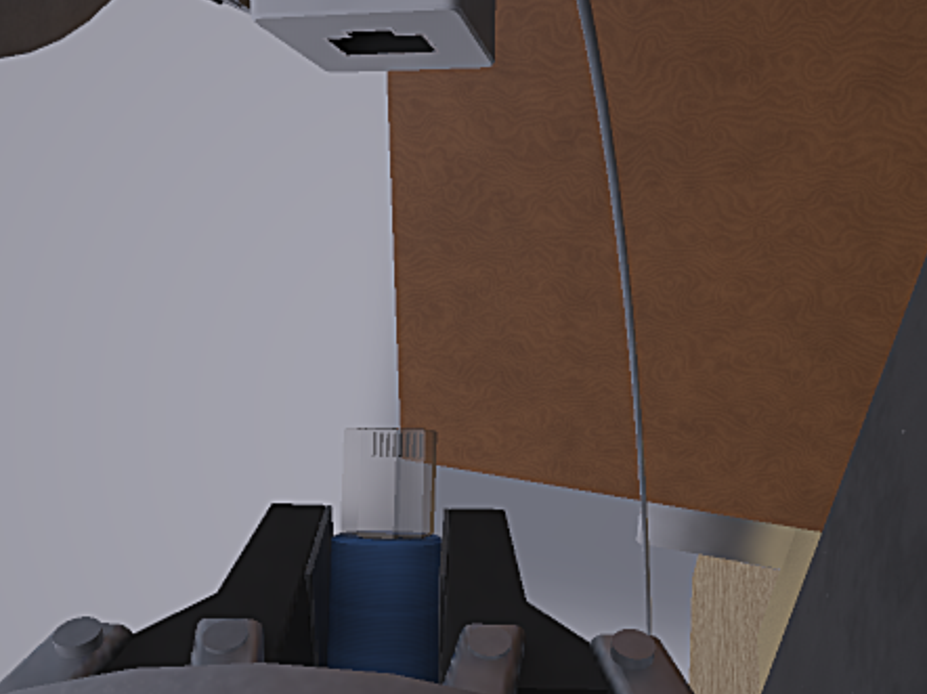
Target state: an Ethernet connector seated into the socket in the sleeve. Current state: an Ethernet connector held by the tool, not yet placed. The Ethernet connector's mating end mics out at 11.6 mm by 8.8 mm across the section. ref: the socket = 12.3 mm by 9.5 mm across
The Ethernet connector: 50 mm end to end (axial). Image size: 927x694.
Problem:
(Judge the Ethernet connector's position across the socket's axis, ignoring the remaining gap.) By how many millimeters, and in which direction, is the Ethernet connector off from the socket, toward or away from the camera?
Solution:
2.1 mm away from the camera

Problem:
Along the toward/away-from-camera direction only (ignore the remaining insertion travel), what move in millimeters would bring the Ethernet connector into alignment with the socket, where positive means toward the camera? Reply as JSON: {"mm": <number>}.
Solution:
{"mm": 2.1}

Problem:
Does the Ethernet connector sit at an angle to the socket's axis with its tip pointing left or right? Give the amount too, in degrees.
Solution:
Right, 2 degrees

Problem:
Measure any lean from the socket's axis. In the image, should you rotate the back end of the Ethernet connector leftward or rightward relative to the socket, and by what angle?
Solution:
Rightward, 2°

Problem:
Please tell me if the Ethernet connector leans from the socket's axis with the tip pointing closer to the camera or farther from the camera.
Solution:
Farther

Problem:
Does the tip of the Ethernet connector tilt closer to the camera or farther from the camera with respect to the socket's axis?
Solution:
Farther

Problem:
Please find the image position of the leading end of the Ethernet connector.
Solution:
(391, 428)

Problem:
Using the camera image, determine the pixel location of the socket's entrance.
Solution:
(382, 45)

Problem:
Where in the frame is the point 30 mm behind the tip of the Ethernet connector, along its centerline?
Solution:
(384, 643)

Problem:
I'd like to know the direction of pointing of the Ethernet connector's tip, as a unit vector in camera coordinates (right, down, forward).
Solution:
[0.03, -1.00, 0.04]

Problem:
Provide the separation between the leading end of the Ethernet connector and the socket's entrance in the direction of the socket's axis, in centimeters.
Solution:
5.02 cm

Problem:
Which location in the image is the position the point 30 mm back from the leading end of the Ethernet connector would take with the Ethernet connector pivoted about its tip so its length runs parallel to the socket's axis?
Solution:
(392, 628)
